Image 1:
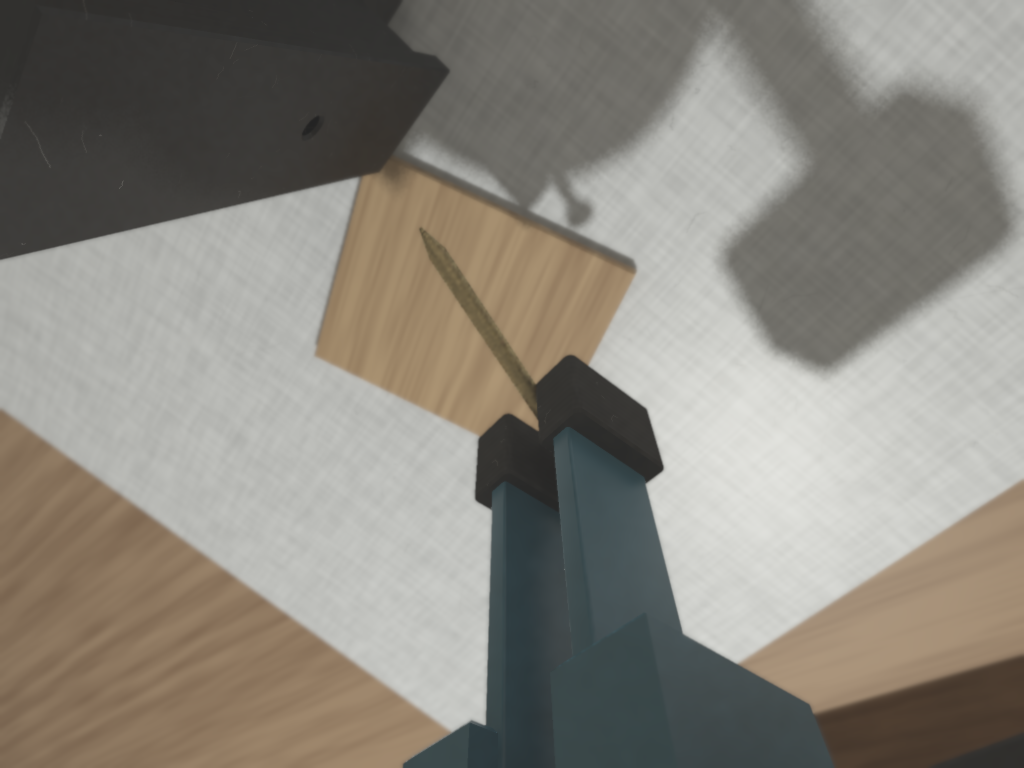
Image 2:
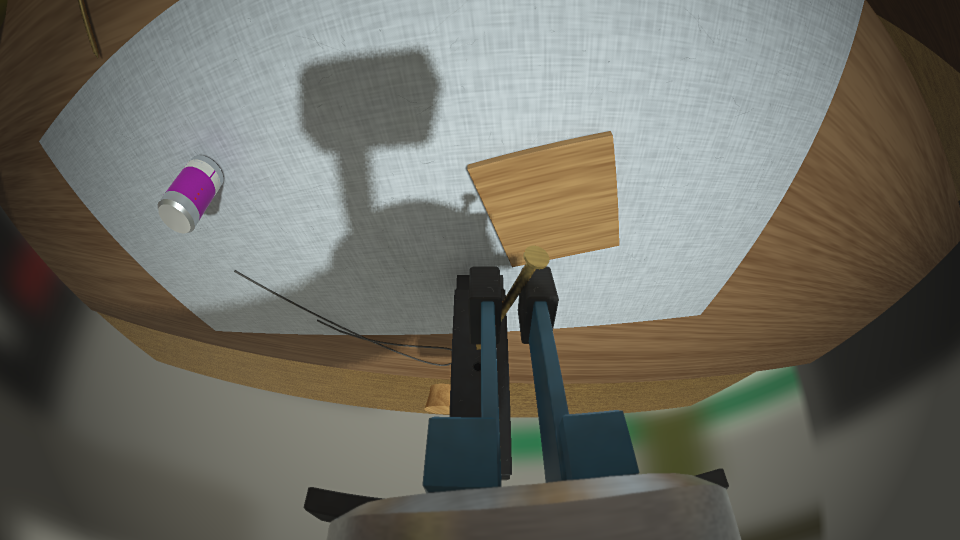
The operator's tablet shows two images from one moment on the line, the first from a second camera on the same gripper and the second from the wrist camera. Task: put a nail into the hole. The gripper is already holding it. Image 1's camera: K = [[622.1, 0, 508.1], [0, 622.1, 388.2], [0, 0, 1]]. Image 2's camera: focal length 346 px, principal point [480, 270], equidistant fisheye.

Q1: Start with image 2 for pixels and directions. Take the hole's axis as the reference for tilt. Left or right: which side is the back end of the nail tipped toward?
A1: Right

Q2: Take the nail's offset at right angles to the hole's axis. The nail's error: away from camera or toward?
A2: Toward the camera.

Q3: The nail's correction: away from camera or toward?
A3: Away from the camera.
